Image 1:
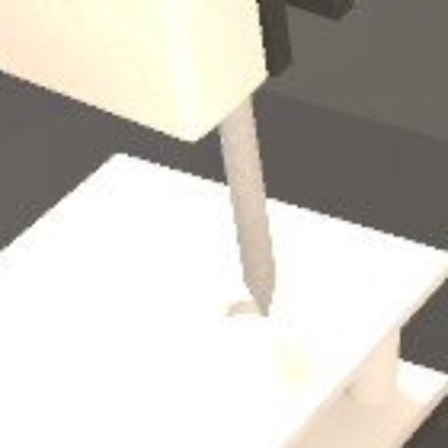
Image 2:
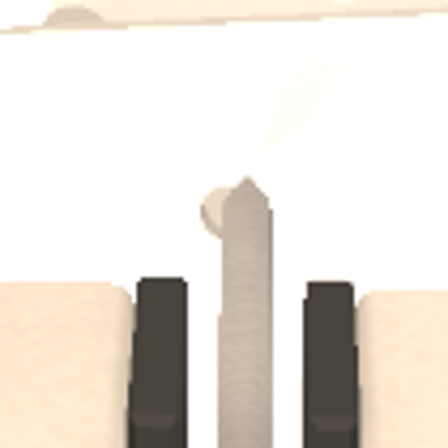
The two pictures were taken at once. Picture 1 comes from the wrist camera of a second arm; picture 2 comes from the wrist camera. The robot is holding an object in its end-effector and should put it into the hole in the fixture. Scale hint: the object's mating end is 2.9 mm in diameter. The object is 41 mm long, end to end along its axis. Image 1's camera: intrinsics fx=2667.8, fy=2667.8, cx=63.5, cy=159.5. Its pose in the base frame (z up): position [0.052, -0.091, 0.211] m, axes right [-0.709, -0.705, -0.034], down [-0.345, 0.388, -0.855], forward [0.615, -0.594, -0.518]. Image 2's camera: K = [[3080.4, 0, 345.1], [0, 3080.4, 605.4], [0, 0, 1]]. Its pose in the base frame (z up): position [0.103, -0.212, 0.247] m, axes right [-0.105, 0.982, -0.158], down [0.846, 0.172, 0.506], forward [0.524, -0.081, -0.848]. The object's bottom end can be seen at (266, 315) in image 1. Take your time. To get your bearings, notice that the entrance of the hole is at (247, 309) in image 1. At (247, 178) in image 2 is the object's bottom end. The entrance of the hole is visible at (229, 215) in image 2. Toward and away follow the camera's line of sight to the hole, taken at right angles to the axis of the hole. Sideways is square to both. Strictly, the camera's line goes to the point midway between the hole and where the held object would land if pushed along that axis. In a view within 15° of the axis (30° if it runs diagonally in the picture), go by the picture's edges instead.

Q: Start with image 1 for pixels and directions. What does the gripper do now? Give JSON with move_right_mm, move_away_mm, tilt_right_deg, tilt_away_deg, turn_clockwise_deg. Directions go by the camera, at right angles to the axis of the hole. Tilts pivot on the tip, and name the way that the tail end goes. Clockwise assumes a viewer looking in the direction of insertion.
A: {"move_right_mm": -1.7, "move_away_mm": 2.9, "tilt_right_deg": 7, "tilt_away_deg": 8, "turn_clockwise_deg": 0}
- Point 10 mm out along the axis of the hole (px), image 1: (247, 213)
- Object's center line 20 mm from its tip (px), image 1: (238, 137)
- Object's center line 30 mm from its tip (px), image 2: (243, 418)
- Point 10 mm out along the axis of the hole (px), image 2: (196, 284)
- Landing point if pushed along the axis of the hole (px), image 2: (251, 170)
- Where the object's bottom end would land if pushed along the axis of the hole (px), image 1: (266, 328)

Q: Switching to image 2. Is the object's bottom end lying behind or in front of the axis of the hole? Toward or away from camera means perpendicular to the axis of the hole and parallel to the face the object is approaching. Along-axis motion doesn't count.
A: In front

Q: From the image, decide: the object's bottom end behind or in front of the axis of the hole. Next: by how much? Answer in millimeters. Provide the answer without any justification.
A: In front, 3.4 mm
